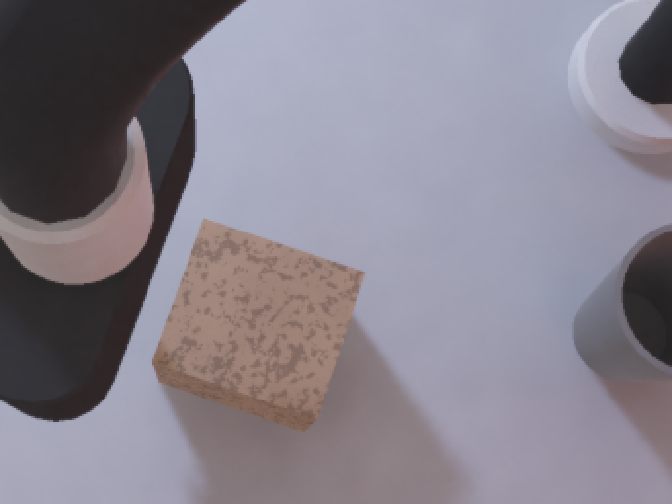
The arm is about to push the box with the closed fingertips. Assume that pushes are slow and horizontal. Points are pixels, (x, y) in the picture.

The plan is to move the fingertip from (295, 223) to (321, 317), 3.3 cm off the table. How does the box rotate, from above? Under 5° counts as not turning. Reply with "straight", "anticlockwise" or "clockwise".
clockwise
